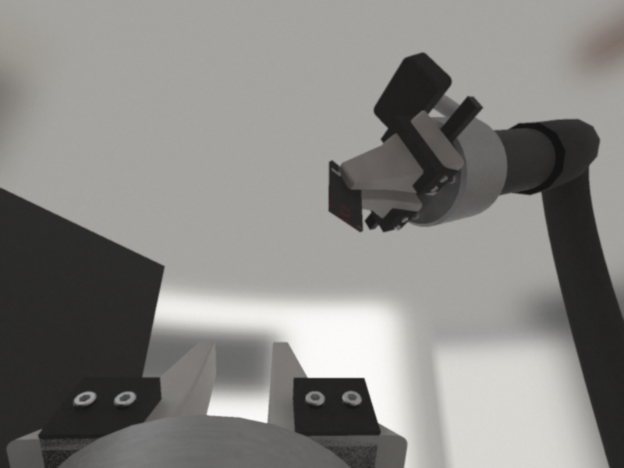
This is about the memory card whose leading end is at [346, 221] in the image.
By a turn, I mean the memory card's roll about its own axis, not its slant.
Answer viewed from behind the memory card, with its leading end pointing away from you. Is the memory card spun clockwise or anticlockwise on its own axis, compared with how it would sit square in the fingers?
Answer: Anticlockwise
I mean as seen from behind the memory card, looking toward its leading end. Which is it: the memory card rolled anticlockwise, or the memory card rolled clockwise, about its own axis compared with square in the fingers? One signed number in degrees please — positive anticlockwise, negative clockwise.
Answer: +24.7
